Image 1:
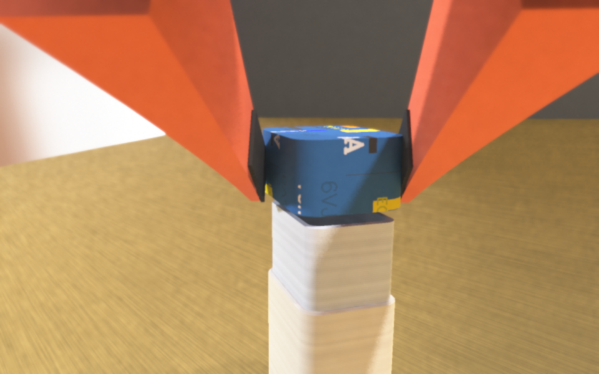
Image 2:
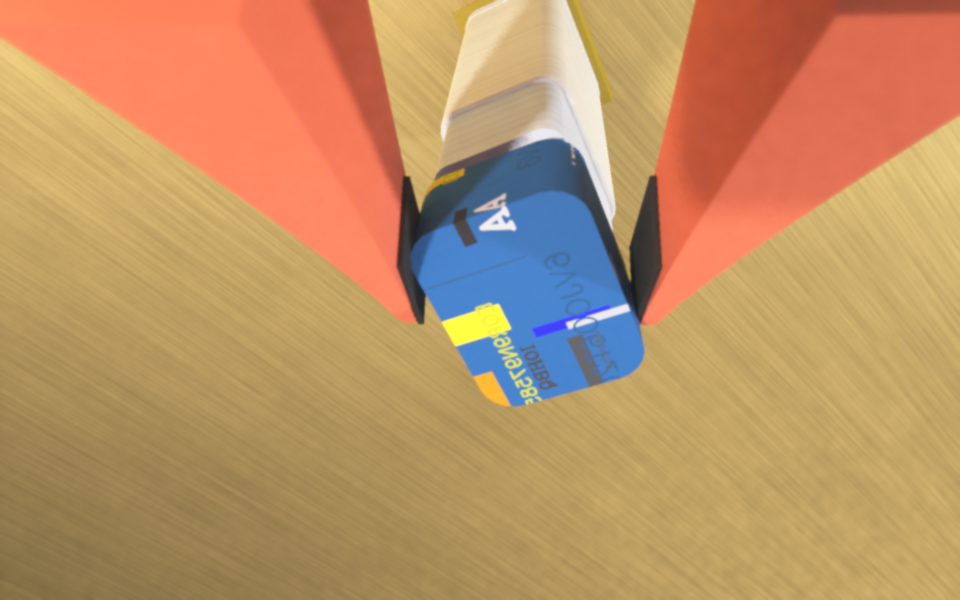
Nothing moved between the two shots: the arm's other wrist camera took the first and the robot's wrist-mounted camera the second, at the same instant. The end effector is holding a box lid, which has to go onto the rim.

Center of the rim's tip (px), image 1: x=328, y=210
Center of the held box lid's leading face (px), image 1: x=327, y=197
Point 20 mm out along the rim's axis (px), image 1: x=330, y=142
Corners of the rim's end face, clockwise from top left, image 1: x=269, y=200, x=343, y=195, x=399, y=221, x=309, y=229
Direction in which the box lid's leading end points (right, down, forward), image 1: [0.01, 0.98, 0.20]
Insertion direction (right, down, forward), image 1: [-0.01, 0.98, 0.20]
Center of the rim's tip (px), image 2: x=528, y=226
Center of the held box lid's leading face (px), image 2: x=531, y=248
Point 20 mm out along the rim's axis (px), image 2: x=526, y=285
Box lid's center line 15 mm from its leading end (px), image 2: x=531, y=293
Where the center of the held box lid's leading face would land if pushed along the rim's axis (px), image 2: x=531, y=240
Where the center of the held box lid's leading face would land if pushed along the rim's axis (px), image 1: x=326, y=207
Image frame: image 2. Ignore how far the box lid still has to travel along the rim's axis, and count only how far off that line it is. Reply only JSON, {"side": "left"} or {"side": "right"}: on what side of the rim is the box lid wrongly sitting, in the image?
{"side": "right"}
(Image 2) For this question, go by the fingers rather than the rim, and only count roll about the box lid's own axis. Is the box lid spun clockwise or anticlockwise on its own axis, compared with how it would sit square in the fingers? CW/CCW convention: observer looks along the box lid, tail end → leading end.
Anticlockwise
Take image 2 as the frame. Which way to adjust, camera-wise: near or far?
Near.
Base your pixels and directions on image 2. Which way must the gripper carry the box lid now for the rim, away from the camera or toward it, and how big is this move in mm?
Toward the camera, 3.1 mm.
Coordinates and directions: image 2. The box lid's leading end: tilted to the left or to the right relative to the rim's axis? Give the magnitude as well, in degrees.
Left, 1 degree
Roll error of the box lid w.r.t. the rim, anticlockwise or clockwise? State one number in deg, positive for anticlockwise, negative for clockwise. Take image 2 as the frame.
-1
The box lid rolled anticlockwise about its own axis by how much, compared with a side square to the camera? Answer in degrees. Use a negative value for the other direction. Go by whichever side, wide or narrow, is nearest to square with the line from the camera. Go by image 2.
21
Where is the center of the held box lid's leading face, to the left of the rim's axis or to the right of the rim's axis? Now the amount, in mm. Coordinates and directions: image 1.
Left, 0.6 mm
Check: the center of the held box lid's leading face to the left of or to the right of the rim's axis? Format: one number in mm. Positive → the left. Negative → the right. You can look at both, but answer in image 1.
0.6
